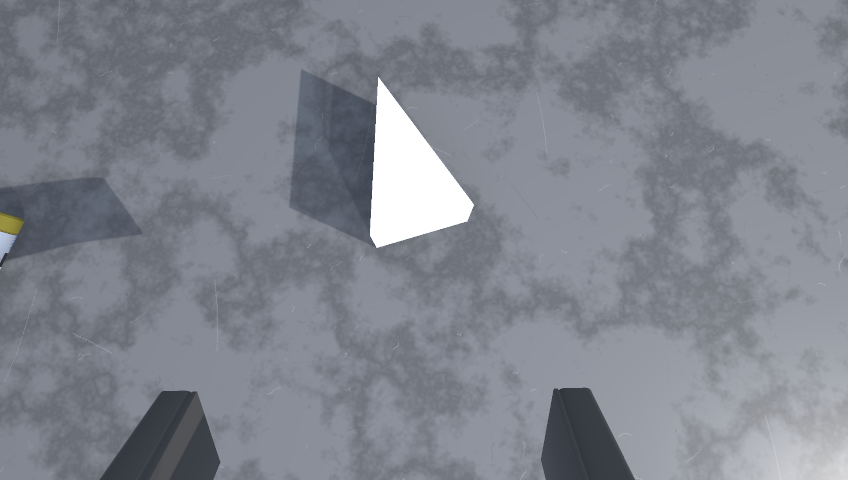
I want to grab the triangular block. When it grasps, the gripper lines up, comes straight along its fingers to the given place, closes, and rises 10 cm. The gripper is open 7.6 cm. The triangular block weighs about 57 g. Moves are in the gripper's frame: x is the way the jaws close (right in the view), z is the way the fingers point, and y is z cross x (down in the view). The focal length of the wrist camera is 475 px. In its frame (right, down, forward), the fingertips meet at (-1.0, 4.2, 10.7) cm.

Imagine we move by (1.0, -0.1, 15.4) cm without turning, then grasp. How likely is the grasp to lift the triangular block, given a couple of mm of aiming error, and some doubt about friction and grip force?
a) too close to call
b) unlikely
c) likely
c

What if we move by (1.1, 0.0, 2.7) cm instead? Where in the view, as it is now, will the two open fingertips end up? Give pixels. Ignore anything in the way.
(287, 345) and (562, 343)
